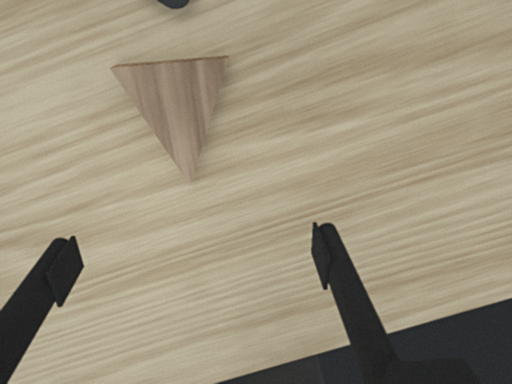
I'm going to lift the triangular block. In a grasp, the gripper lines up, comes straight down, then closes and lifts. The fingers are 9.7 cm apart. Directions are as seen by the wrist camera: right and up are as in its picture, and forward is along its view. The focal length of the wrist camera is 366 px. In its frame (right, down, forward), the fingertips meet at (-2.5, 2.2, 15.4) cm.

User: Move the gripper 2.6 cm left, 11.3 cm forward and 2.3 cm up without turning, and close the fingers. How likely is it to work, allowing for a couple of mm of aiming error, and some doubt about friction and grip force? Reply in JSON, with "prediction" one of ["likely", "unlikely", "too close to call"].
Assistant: {"prediction": "too close to call"}
